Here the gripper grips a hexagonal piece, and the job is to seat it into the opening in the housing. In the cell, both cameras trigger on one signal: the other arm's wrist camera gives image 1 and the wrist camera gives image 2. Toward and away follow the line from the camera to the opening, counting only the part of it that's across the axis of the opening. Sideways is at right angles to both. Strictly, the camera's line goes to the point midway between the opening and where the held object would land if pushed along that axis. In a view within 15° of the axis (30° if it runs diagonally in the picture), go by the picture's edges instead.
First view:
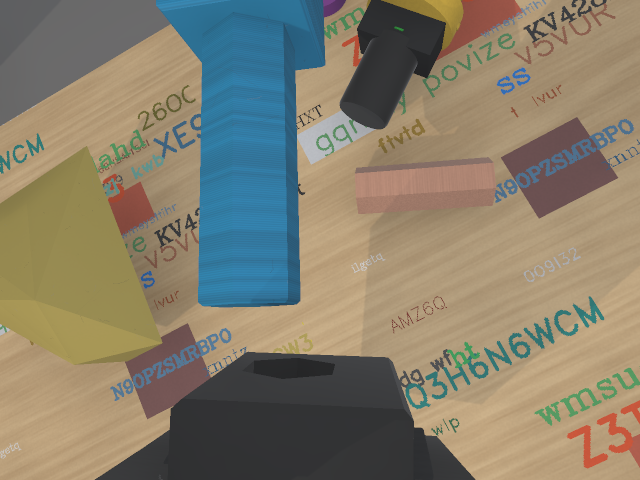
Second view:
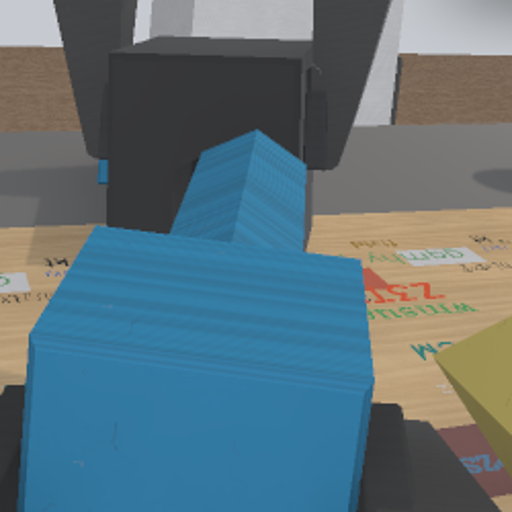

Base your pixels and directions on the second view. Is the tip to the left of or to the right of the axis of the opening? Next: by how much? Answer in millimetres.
Right, 3.8 mm
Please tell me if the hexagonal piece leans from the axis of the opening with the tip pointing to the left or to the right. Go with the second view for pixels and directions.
Left
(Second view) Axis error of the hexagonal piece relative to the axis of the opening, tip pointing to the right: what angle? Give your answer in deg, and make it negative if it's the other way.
-6
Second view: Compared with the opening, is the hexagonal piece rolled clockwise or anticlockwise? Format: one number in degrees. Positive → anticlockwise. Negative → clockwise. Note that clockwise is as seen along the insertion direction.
-6
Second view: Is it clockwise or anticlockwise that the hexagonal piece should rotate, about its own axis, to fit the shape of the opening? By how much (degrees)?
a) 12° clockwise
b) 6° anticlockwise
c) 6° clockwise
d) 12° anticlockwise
b
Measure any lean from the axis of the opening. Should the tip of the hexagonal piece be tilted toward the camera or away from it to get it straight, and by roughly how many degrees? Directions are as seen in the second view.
Away from the camera, 4°
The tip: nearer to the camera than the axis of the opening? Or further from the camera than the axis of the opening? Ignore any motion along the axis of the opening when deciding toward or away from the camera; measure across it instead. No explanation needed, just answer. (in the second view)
Nearer
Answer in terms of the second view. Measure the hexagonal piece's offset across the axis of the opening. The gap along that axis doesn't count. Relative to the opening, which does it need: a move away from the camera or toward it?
away
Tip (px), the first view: [251, 305]
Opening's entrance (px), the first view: [290, 367]
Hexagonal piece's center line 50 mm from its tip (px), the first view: [250, 108]
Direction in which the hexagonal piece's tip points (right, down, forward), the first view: [0.03, 0.98, -0.18]
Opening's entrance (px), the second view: [220, 200]
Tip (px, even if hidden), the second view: [251, 185]
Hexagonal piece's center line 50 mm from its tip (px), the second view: [228, 296]
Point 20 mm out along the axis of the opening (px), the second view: [204, 224]
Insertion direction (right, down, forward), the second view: [0.14, -0.06, 0.99]
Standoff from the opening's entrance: 15.6 mm
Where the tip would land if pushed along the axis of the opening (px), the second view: [260, 169]
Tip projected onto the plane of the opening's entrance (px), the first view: [249, 372]
